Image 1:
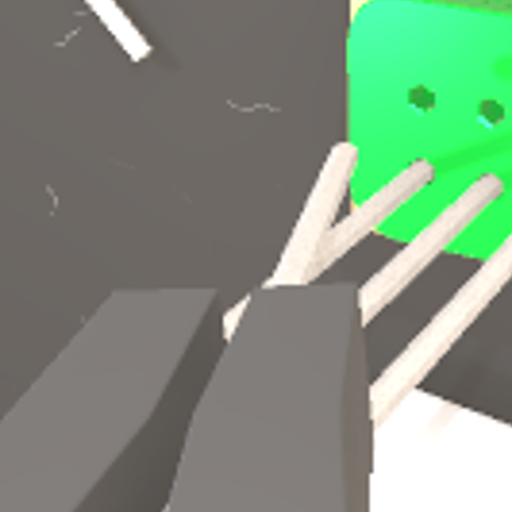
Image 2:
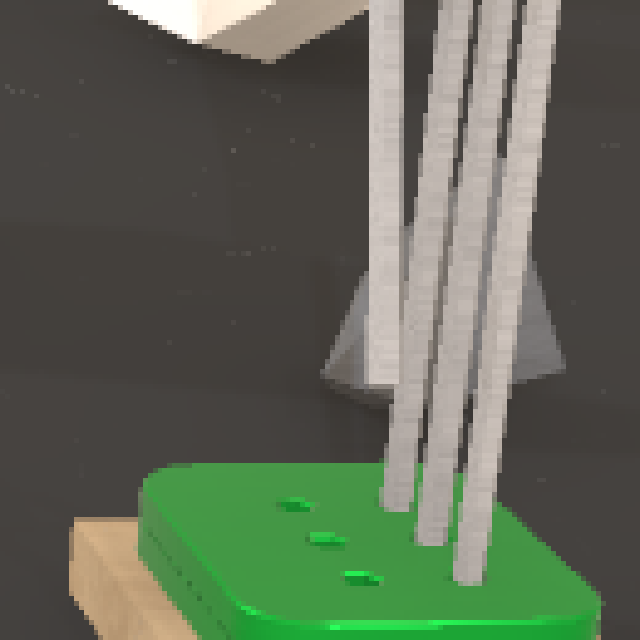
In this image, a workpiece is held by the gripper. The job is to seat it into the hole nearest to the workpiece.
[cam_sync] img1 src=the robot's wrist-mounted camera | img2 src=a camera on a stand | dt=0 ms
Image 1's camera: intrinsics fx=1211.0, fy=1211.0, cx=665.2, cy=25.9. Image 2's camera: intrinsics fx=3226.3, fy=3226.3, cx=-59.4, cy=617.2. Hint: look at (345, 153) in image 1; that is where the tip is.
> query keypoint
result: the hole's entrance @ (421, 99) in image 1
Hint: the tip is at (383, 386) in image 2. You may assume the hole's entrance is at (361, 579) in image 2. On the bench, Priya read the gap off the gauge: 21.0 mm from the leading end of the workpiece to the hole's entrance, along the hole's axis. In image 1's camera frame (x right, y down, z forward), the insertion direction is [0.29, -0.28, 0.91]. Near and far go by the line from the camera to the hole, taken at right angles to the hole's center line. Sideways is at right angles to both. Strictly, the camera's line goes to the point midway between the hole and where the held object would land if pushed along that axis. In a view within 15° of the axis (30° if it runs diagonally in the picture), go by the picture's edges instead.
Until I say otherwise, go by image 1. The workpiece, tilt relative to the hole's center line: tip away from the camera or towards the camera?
away
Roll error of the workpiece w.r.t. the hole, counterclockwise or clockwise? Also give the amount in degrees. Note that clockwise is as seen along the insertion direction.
Can't tell exactly from this view: somewhere between 14.0° clockwise and 22.0° counterclockwise. I'd look again from closer, or from another side.
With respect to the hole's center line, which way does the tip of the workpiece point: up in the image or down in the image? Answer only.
up
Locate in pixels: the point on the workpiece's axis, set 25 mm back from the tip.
(302, 251)
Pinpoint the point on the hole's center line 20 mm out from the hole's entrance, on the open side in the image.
(349, 150)
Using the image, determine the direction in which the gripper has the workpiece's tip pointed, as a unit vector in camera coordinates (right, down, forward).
[-0.06, -0.34, 0.94]
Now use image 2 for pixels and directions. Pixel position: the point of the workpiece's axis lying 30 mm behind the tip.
(386, 89)
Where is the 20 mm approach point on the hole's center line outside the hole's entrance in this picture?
(382, 395)
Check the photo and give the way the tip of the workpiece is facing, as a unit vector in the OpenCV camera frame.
[0.00, 1.00, 0.03]
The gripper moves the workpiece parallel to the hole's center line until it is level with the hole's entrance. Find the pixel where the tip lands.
(361, 579)
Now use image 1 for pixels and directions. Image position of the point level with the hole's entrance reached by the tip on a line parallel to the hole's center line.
(421, 99)
